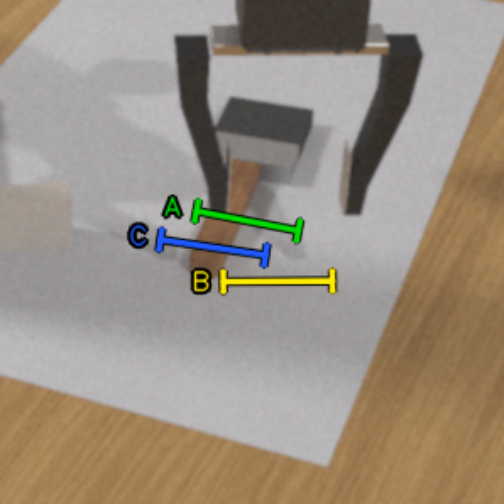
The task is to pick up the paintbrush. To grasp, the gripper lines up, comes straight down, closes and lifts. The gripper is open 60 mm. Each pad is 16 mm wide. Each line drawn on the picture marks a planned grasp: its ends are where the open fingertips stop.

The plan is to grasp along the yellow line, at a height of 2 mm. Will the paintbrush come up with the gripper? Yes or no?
No
